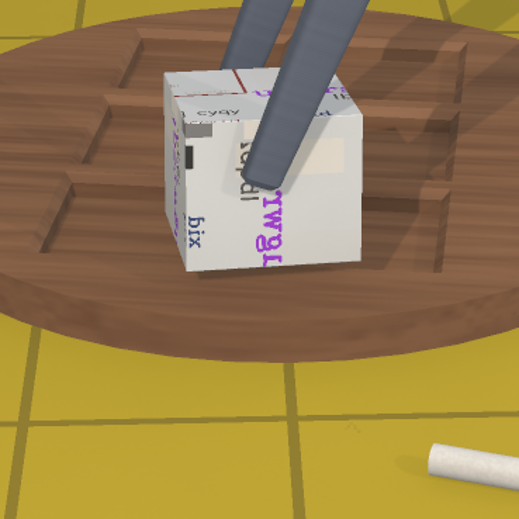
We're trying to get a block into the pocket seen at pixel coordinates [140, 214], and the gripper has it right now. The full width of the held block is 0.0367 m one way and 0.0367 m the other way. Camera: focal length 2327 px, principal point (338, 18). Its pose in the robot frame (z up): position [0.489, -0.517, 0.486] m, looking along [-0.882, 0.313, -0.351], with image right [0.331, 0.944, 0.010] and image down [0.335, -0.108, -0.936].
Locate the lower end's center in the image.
(260, 235)
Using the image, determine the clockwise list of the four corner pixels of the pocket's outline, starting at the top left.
(71, 174), (238, 182), (214, 257), (36, 248)
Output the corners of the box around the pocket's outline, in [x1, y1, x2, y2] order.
[36, 174, 238, 257]
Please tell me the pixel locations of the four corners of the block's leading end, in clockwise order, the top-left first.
(165, 211), (328, 202), (360, 261), (186, 272)
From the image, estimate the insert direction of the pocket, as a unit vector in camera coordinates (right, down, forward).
[-0.01, 0.94, 0.35]
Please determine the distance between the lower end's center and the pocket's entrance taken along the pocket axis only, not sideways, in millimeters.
3.5 mm
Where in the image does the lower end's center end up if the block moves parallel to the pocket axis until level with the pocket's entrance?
(260, 250)
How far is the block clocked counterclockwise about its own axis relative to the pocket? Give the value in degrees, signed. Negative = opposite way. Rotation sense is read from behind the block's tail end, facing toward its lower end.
16
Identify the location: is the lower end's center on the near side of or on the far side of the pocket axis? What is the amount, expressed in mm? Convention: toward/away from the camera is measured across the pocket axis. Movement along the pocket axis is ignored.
Near side, 19.2 mm
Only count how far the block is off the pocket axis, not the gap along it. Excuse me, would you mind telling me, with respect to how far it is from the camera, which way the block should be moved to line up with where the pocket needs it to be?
Farther from the camera
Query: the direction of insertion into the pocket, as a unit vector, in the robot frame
[0.00, 0.00, -1.00]
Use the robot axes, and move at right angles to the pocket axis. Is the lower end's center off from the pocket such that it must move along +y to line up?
No
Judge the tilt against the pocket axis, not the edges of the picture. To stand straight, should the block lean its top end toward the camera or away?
toward
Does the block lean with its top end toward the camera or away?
away
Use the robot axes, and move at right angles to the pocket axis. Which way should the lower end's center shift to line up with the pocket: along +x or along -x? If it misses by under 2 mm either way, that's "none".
-x
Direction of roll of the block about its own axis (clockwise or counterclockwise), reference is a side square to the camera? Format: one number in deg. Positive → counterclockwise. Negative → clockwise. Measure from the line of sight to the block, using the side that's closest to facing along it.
9
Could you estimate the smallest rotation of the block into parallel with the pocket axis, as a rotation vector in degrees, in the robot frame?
[2, 5, 0]
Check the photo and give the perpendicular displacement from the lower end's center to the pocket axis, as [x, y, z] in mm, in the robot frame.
[-25.6, -20.0, 0.0]
